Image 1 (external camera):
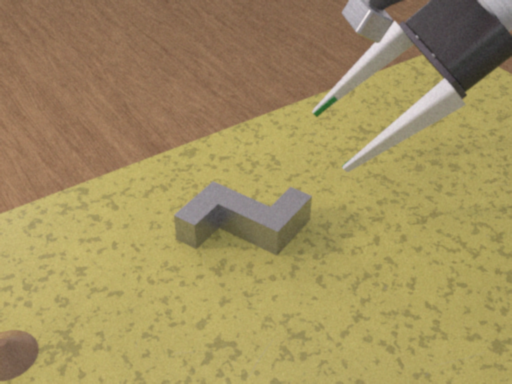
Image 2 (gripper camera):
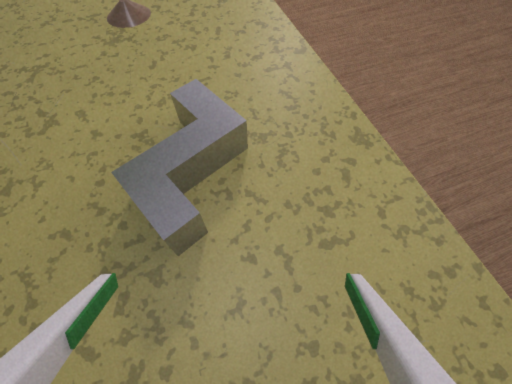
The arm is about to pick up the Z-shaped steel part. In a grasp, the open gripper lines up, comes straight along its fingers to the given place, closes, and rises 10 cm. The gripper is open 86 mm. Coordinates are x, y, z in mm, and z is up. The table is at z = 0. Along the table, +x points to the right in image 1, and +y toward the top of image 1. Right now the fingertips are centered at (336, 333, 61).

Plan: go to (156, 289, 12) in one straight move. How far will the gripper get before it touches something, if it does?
About 132 mm
